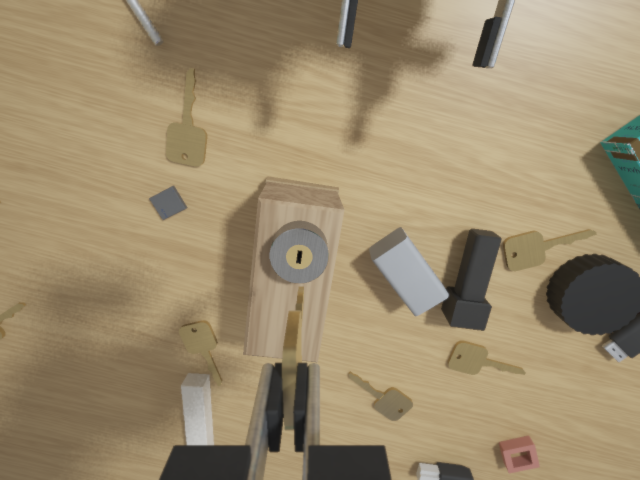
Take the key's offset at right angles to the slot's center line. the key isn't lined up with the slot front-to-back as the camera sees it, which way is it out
forward, toward the camera
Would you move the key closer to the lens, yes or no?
No
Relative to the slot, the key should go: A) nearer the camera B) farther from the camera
B
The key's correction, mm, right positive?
-1.3 mm
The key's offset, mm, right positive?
1.3 mm
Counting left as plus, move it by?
1.3 mm
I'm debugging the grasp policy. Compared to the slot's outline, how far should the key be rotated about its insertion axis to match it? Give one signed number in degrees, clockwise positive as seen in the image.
9°
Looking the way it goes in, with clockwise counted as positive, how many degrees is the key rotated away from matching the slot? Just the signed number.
-9
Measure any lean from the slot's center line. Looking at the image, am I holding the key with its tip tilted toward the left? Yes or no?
No
